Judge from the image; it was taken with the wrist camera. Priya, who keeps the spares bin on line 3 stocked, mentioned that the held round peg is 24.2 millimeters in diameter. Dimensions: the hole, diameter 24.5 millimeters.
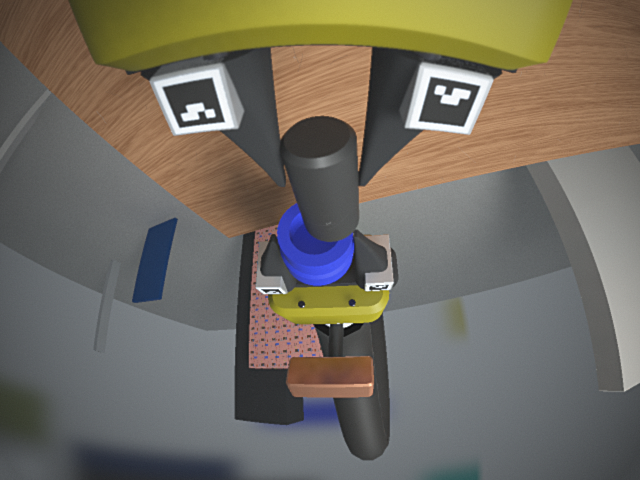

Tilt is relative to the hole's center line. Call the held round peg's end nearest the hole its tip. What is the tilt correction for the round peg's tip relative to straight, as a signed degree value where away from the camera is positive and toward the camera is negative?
+4°
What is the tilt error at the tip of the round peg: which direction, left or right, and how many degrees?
Right, 4°
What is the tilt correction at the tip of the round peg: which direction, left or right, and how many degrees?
Left, 4°
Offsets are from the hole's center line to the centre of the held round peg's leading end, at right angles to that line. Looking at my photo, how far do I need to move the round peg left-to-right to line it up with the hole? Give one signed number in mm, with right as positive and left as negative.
-8.1 mm
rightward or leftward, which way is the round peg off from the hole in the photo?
rightward
